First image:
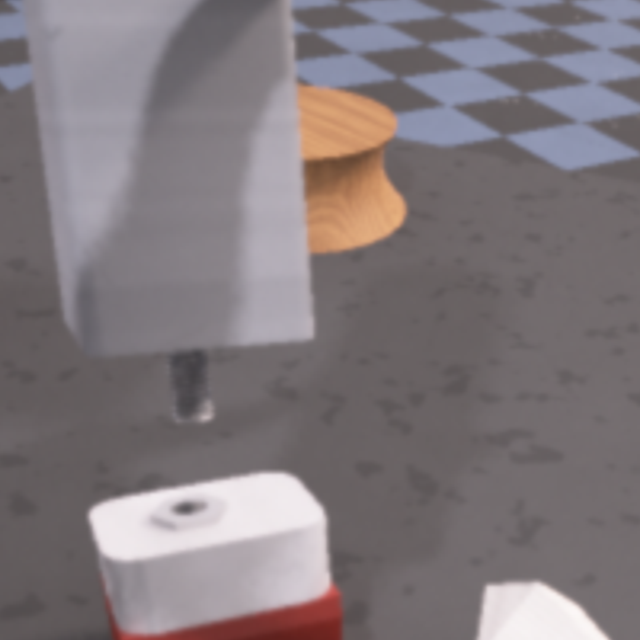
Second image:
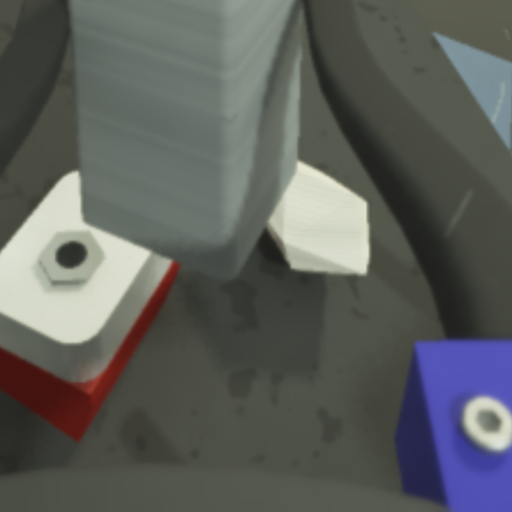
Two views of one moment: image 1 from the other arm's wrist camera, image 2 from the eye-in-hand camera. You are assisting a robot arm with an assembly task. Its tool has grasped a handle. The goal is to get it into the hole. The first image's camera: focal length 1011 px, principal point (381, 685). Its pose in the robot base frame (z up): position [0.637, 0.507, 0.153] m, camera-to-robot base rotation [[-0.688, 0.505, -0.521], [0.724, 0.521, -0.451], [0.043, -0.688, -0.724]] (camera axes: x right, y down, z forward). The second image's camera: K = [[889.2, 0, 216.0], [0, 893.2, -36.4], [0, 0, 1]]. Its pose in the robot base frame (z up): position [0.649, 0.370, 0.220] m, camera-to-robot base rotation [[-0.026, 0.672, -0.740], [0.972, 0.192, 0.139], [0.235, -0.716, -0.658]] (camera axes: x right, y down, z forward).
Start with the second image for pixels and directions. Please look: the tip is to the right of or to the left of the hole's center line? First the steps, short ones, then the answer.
Tip at (193, 239), hole at (71, 254)
Gap along the axis ≈ 26.1 mm
Pushed straight in, it lands at (194, 319)
Its miss has a component of 117.4 px to the right
Scale that way ≈ 4.73 px/mm
Offset = 117.4 / 4.73 = 24.8 mm
So: right

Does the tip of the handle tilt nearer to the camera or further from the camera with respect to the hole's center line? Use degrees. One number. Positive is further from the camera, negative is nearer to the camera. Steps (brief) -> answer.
If it were straight, the handle would be seen about 37° from end-on
It's seen about 41° from end-on
Its rear end leans 41 - 37 = 4° further from the camera, so its tip points nearer to the camera
So: -4

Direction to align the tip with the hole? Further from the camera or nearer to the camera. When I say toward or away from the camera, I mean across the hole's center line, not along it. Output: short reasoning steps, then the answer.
The second image: tip at (193, 239), hole at (71, 254)
The first image: tip at (193, 417), hole at (188, 507)
Let g be the gap along the axis, d the offset away from the second image's camera, and s the offset to the right in the second image
s ≈ 24.8 mm
In the second image it looks -1.9 mm out along the axis: 0.6 g + 0.79 d - 0.08 s = -1.9
In the first image it looks 12.8 mm out along the axis: 0.93 g + 0.25 d - 0.27 s = 12.8
Solving: g = 26.3 mm, d = -19.9 mm
So: further

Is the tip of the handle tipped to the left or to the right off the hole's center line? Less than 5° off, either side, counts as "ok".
ok
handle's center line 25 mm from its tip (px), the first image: (174, 231)
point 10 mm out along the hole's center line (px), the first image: (180, 455)
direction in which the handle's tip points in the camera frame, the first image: [0.01, 0.87, 0.50]
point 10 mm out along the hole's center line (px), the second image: (66, 225)
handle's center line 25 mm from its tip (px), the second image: (191, 141)
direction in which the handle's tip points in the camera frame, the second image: [0.00, 0.84, 0.54]
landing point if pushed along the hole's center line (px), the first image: (217, 577)

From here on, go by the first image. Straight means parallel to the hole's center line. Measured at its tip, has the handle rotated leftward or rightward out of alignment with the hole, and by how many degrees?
Leftward, 3°

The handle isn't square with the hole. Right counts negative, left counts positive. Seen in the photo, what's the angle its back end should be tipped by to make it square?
3°
